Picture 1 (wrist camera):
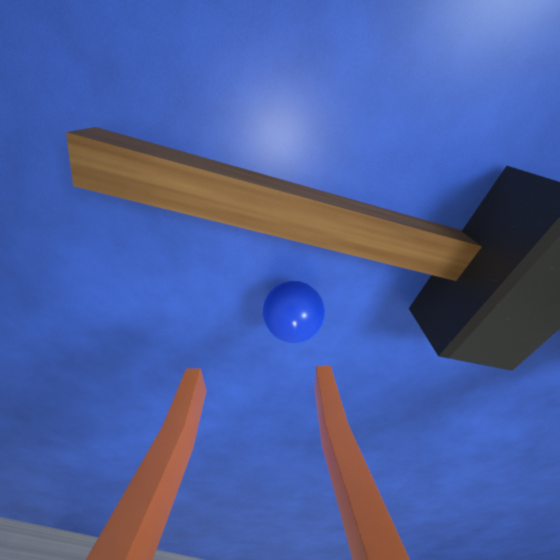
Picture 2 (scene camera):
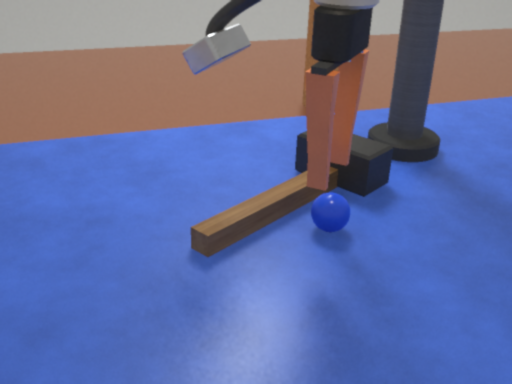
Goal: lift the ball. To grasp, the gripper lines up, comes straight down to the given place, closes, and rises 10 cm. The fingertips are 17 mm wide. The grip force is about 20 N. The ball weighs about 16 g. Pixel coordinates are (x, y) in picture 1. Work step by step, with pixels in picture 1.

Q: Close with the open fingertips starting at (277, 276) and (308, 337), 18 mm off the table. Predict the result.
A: Way in: clear.
The fingers overlap it by 19 mm from their tips.
Width at the pads: 37 mm
Once gripped, the pads press on it head-on.
Weight: about 16 g
Center of mass: (293, 311), 1 mm horizontally from the middle of where it's gripped
The pads can hold that.
Answer: It's held firmly, and lifts cleanly.
